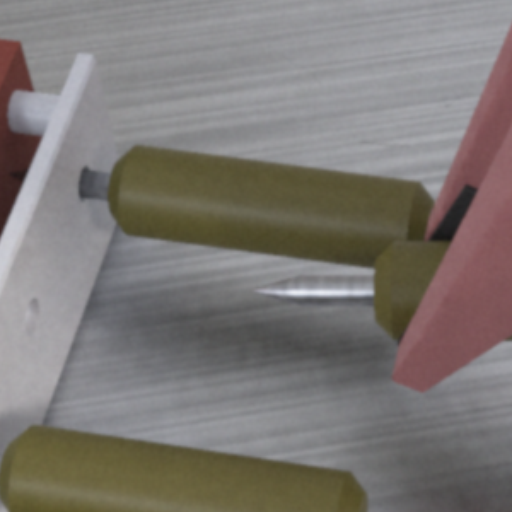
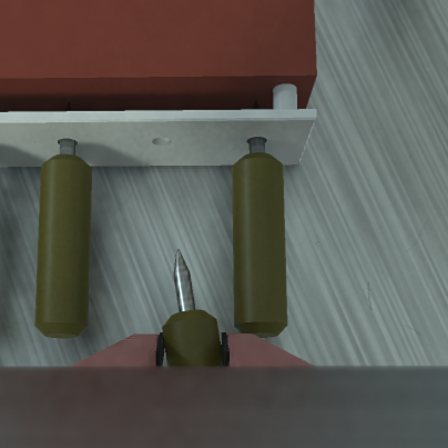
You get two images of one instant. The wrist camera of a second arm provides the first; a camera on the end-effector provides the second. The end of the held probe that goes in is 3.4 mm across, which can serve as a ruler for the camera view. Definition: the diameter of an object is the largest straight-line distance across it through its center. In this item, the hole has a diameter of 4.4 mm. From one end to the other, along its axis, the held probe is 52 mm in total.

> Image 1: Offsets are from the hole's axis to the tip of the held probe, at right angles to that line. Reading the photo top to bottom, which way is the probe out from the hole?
Toward the top
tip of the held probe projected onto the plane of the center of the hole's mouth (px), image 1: (31, 259)
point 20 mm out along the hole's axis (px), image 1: (202, 341)
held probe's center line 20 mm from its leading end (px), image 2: (192, 346)
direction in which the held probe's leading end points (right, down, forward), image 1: [-1.00, -0.01, 0.04]
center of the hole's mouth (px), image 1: (32, 316)
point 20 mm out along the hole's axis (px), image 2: (161, 230)

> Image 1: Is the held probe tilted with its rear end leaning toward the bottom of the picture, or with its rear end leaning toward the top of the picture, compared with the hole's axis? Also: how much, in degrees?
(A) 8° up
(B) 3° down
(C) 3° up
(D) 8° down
A

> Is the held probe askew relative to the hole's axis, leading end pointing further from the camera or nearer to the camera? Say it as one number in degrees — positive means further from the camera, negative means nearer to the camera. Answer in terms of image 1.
-4
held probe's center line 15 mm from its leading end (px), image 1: (389, 291)
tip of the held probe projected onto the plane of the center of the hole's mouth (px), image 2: (178, 130)
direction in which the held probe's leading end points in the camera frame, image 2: [-0.15, -0.97, 0.21]
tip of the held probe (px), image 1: (254, 290)
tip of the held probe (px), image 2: (177, 249)
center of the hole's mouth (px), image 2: (161, 141)

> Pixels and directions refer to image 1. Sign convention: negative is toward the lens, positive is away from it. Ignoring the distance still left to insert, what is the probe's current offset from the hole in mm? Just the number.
-2.5
